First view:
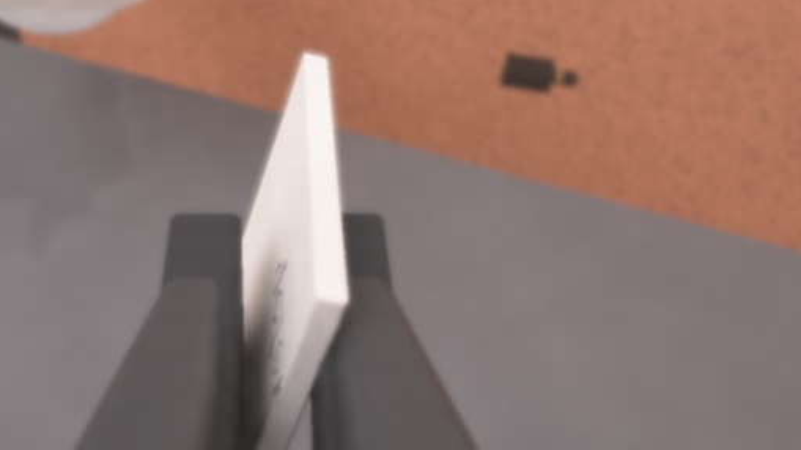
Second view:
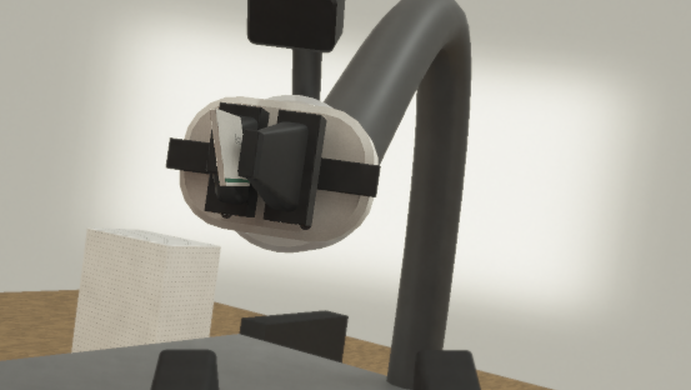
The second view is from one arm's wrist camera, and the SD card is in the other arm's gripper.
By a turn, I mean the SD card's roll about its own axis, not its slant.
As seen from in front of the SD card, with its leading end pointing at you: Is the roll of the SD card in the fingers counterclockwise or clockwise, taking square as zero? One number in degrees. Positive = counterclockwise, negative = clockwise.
15

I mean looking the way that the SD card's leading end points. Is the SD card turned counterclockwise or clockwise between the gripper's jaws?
Clockwise

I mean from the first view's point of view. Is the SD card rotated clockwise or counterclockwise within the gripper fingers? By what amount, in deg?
Clockwise, 15°

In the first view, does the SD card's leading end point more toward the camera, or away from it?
Away
